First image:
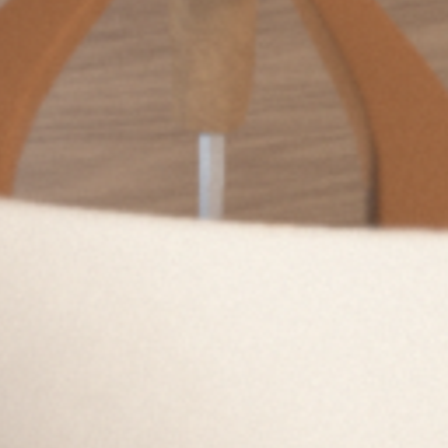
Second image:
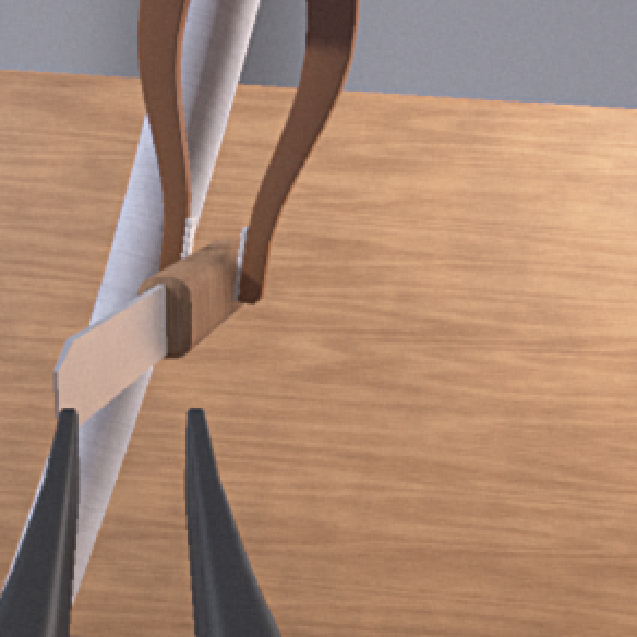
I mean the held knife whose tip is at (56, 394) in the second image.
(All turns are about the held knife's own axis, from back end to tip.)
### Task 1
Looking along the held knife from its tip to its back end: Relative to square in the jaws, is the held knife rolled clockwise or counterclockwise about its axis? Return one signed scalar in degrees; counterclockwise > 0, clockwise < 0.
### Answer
9

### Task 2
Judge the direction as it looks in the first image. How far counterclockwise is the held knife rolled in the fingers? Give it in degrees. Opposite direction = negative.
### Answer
-9
